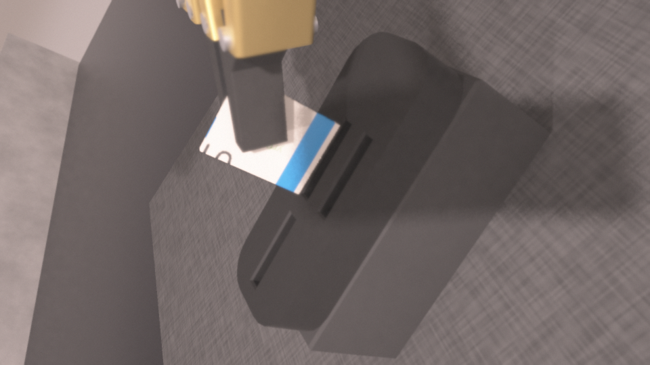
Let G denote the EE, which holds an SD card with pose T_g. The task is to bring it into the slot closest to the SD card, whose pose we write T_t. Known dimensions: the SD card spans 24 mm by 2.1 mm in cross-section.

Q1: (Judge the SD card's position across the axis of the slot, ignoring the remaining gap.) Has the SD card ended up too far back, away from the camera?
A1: Yes

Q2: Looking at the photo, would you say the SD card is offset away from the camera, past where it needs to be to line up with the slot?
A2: Yes

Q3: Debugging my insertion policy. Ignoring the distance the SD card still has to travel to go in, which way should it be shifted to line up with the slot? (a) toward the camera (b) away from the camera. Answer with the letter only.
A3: a

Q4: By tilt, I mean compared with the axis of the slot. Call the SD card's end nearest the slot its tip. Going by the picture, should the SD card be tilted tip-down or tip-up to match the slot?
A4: tip-up

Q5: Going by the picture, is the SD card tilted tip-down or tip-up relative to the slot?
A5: tip-down

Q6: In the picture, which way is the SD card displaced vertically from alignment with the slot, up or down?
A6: Down

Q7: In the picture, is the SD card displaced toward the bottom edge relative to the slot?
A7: Yes

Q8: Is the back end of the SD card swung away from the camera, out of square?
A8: Yes
